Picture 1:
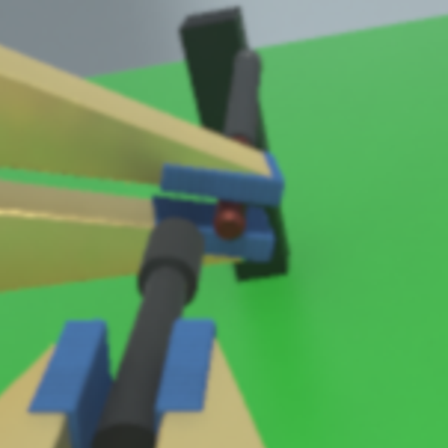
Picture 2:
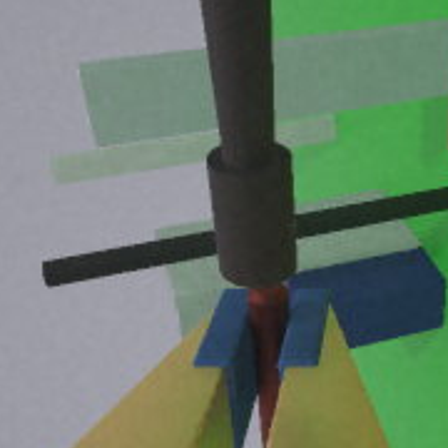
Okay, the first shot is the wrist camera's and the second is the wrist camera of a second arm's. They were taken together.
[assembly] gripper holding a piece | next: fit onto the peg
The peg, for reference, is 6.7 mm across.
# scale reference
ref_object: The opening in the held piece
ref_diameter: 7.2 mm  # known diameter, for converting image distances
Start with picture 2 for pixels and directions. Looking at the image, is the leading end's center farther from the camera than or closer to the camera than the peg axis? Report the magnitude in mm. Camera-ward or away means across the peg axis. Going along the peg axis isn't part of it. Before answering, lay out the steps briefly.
Picture 2: leading end at [258, 267], peg at [267, 287]
Picture 1: leading end at [176, 244], peg at [229, 228]
Let g be the gap along the axis, d the offset away from picture 2's camera, and s the offset to the right in picture 2
s ≈ -1.1 mm
In picture 2 it looks 2.9 mm out along the axis: 0.82 g + 0.57 d = 2.9
In picture 1 it looks -9.8 mm across the axis (right is positive): 0.99 d + 0.12 s = -9.8
Solving: g = 10.3 mm, d = -9.8 mm
Answer: 9.8 mm closer

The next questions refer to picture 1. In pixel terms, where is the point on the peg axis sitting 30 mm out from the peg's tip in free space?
[221, 296]

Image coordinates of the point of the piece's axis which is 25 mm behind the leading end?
[162, 304]

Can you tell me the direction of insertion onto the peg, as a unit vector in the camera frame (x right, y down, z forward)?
[-0.02, -0.51, 0.86]

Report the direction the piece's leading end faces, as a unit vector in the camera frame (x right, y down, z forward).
[-0.02, -0.51, 0.86]

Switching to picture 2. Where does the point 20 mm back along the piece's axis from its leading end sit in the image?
[247, 139]

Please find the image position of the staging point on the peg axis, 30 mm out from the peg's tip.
[253, 110]

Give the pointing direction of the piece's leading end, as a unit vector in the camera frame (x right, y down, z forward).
[-0.03, 0.79, 0.61]

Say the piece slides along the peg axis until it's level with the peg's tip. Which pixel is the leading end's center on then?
[263, 324]

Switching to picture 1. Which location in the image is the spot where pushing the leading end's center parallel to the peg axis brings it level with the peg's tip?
[181, 223]
